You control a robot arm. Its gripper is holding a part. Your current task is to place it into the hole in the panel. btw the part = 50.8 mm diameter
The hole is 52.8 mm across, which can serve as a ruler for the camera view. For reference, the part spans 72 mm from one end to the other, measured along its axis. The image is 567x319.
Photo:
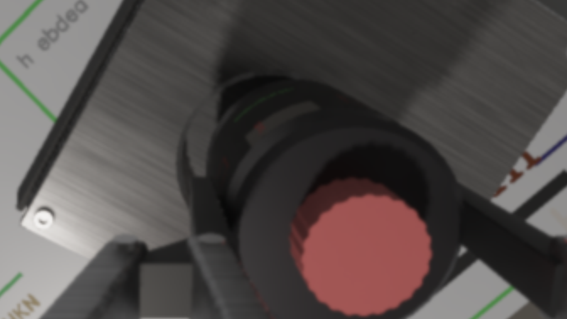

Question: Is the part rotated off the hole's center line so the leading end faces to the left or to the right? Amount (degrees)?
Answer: right, 4°

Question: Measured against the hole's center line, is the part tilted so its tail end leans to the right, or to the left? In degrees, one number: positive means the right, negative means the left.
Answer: -4

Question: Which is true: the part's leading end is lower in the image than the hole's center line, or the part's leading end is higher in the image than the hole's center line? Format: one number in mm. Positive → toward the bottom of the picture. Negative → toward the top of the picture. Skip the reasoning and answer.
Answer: -1.4

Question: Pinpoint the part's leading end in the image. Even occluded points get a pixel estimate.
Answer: (291, 163)

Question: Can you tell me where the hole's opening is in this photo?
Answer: (267, 161)

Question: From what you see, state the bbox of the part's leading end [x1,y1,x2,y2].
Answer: [212, 85, 370, 237]

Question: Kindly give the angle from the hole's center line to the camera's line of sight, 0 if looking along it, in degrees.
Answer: 20°

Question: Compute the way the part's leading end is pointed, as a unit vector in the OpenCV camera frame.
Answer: [0.00, -0.24, 0.97]

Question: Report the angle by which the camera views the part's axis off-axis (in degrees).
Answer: 19°

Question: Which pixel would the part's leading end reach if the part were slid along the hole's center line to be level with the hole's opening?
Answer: (283, 156)

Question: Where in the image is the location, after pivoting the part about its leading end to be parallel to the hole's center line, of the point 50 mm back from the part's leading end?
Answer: (351, 219)

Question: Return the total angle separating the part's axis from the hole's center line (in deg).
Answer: 4°
